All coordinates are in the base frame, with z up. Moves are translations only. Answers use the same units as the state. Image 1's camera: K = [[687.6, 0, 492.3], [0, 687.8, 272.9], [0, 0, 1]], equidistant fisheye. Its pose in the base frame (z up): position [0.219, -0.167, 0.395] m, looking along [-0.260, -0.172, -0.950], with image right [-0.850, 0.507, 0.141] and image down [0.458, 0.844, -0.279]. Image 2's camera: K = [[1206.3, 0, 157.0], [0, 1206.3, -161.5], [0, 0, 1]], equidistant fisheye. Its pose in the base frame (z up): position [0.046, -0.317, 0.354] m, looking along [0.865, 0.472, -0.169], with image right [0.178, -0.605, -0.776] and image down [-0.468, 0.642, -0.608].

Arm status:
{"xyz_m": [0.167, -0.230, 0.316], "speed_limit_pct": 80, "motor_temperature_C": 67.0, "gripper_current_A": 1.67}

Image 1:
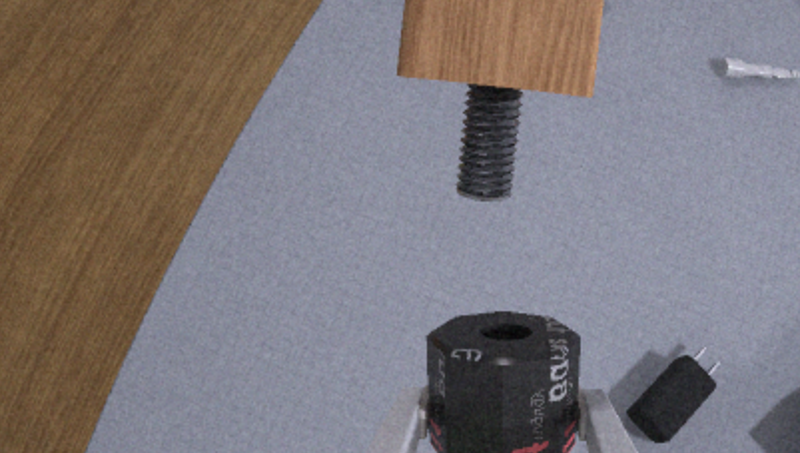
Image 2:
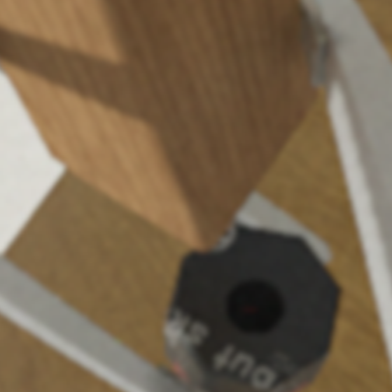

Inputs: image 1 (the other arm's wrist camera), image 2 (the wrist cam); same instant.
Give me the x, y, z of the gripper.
[0.167, -0.230, 0.316]
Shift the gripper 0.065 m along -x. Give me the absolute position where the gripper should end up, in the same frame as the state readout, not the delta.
[0.102, -0.230, 0.316]
